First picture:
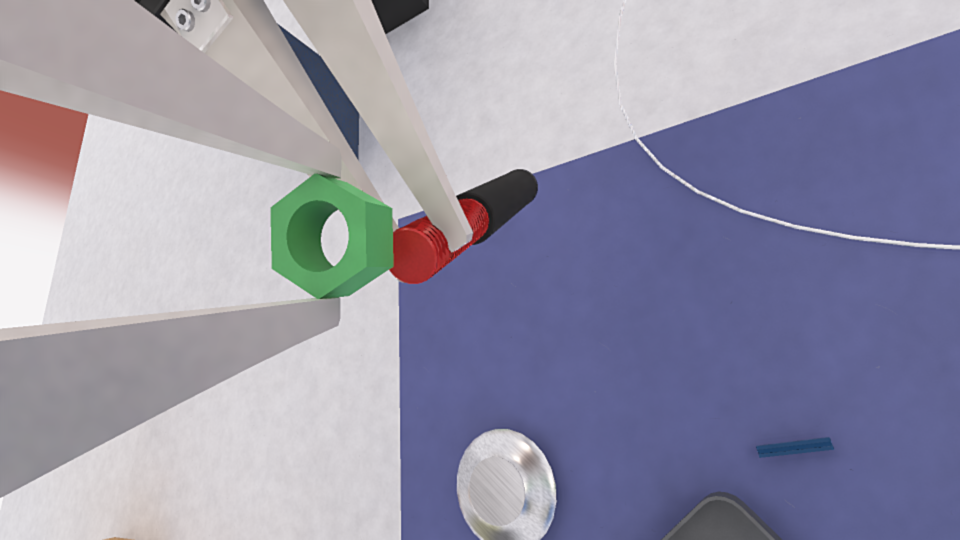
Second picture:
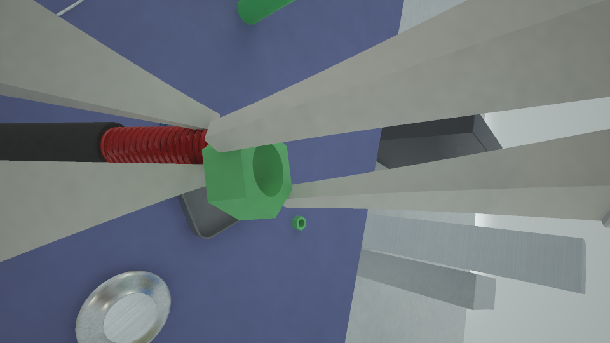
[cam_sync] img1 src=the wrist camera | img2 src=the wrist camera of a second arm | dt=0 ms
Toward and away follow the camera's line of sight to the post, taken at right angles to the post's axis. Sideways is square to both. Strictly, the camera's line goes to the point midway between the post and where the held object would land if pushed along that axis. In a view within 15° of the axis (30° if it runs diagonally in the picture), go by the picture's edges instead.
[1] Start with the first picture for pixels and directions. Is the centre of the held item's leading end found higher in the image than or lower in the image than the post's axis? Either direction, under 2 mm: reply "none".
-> Higher
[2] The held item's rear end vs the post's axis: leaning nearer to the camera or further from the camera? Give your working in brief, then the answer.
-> Leading end at [348, 239]
10 mm back along its center line: [326, 237]
If it were straight, that would be at [326, 248]
The difference has a component of 4.1 px nearer to the camera
At about 3.43 px/mm, that's 4.1 / 3.43 = 1.2 mm
Its rear end leans asin(1.2 / 10) = 7° that way, so its leading end points further from the camera
So: Nearer
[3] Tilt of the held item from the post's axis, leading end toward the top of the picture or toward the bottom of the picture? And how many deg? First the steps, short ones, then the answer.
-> Leading end at [348, 239]
10 mm back along its center line: [326, 237]
If it were straight, that would be at [326, 248]
The difference has a component of 10.7 px toward the top of the picture
At about 4.23 px/mm, that's 10.7 / 4.23 = 2.5 mm
Its rear end leans asin(2.5 / 10) = 14° that way, so its leading end points toward the bottom of the picture
So: 14 degrees down
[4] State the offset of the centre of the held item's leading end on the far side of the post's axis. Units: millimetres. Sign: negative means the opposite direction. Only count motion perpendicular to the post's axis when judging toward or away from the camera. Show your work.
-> The first picture: leading end at [348, 239], post at [409, 257]
The second picture: leading end at [233, 174], post at [238, 147]
Let g be the gap along the axis, d the offset away from the first picture's camera, and s the offset downward in the first picture
s ≈ -11.3 mm
In the first picture it looks 10.6 mm out along the axis: 0.49 g + 0.87 d + 0.08 s = 10.6
In the second picture it looks -1.7 mm out along the axis: 0.91 g - 0.08 d + 0.41 s = -1.7
Solving: g = 4.2 mm, d = 10.9 mm
So: 10.9
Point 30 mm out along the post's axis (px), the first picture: [348, 295]
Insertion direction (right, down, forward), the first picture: [0.28, -0.29, 0.92]
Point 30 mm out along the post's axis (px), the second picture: [320, 148]
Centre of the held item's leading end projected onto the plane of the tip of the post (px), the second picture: [221, 174]
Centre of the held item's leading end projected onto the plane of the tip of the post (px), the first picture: [357, 235]
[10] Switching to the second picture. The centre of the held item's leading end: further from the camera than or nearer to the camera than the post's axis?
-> Nearer
